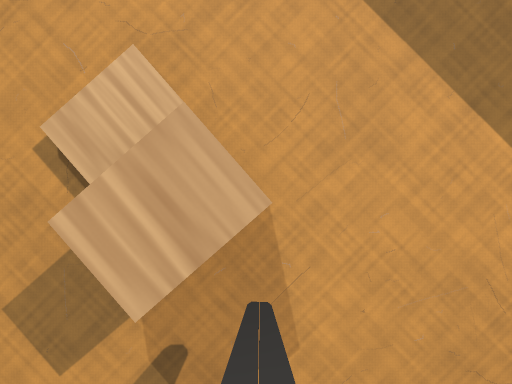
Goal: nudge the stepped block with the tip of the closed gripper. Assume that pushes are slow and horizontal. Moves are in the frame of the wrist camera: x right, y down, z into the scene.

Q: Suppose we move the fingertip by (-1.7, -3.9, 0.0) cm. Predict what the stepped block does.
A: It slides, and turns counterclockwise by about 15° (seen from above).

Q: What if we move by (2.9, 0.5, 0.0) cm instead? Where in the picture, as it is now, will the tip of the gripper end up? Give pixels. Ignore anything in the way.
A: (346, 322)

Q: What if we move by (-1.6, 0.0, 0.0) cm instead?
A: (209, 306)

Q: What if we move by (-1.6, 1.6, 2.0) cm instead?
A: (218, 330)
